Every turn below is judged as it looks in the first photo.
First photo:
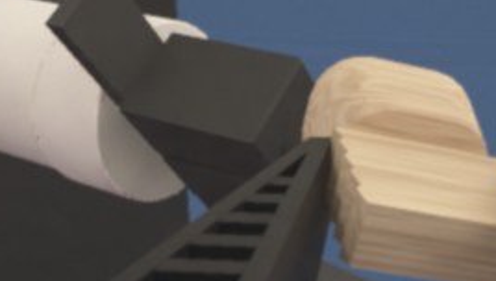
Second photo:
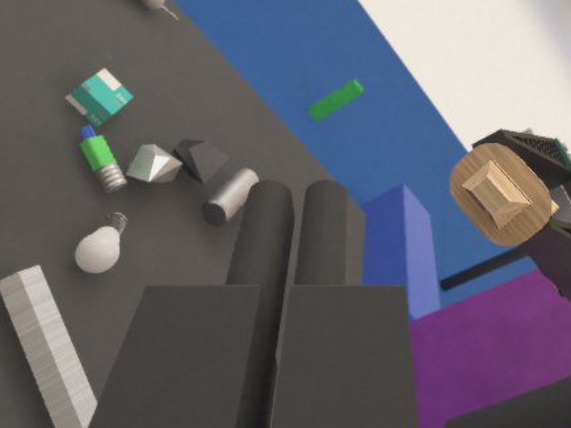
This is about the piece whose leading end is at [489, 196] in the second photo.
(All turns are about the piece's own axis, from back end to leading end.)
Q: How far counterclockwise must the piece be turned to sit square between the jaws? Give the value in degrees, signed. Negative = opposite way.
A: 14.2

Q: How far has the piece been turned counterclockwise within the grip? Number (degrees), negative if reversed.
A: -14.2
